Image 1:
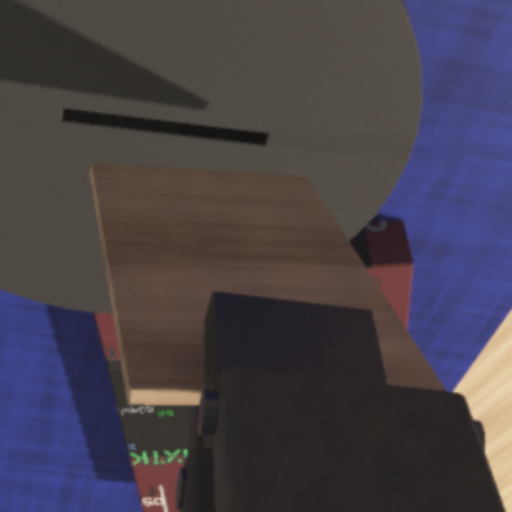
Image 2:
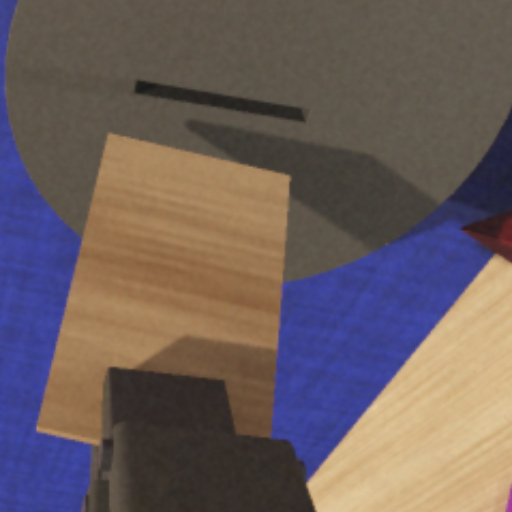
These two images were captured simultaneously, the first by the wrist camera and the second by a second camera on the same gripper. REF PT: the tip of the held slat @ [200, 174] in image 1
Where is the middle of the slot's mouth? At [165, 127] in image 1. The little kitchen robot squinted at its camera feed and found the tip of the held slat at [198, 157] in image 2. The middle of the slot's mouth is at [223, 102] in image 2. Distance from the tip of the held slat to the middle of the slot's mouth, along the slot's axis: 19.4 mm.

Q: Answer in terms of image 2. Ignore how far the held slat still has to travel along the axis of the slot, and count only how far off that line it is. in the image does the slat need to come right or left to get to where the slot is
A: right
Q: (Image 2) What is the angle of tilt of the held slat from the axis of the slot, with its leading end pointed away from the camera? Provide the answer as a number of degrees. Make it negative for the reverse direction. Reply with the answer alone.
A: -15
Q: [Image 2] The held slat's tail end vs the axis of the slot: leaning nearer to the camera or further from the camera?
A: further
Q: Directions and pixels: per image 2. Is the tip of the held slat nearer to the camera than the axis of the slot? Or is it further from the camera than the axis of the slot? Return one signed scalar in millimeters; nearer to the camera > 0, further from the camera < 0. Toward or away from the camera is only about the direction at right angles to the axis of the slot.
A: -2
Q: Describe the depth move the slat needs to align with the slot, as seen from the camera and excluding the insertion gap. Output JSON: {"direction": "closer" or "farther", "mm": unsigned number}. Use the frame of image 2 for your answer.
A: {"direction": "closer", "mm": 2}
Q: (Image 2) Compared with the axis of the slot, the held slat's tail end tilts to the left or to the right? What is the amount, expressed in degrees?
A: left, 13°
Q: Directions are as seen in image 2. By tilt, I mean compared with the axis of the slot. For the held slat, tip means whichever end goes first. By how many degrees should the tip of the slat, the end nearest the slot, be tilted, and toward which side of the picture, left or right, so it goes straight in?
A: 13° to the left
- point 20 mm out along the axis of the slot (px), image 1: [164, 192]
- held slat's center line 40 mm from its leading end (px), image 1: [242, 276]
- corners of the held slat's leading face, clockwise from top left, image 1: [91, 162], [305, 175], [303, 186], [90, 174]
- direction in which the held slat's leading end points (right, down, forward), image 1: [-0.16, -0.41, 0.90]
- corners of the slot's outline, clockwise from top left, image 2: [137, 80], [311, 110], [306, 122], [134, 93]
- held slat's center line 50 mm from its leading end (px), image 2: [167, 349]
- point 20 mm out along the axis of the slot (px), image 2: [231, 143]
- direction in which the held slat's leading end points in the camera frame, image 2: [0.19, -0.85, 0.49]
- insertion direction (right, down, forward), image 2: [0.04, -0.67, 0.74]
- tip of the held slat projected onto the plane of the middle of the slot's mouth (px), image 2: [192, 116]
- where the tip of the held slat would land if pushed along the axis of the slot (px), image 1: [198, 113]
